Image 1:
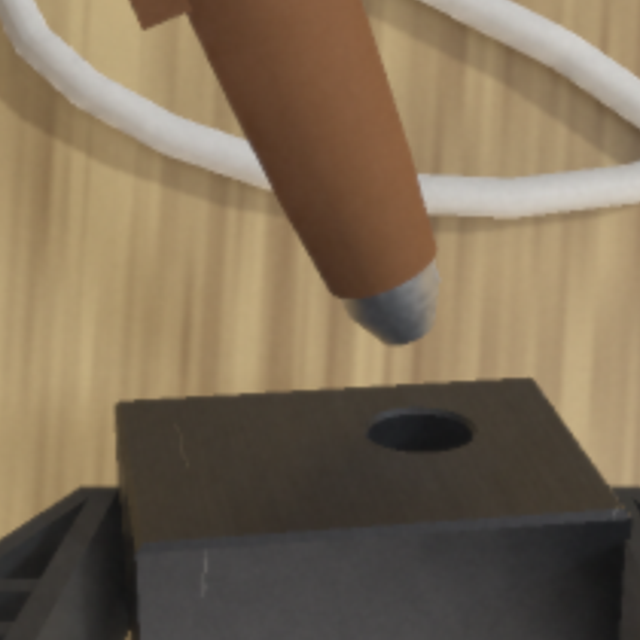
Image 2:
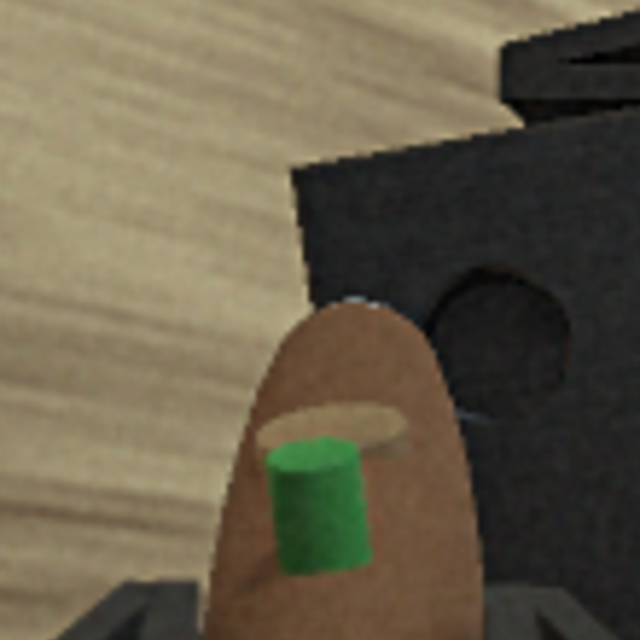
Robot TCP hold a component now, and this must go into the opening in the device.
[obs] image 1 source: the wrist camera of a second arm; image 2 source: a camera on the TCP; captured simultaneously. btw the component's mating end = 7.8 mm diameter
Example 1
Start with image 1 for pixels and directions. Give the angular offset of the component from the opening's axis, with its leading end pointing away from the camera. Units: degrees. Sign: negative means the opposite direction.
7
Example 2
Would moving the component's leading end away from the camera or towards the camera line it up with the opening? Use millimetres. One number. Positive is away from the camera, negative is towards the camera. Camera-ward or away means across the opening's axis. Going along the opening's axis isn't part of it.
-7.0
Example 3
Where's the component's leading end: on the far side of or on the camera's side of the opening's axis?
far side
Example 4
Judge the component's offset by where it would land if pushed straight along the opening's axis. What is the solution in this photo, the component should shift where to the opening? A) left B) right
B
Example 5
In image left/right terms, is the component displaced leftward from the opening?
Yes
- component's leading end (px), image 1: [407, 330]
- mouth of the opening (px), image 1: [420, 429]
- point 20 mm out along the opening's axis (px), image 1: [426, 174]
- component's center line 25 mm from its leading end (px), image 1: [288, 40]
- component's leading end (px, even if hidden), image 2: [355, 352]
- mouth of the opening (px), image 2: [493, 344]
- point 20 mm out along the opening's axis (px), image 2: [462, 314]
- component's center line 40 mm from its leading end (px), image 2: [344, 622]
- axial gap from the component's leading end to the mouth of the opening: 5.5 mm
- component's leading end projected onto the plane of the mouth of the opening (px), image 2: [367, 359]
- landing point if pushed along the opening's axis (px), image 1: [406, 394]
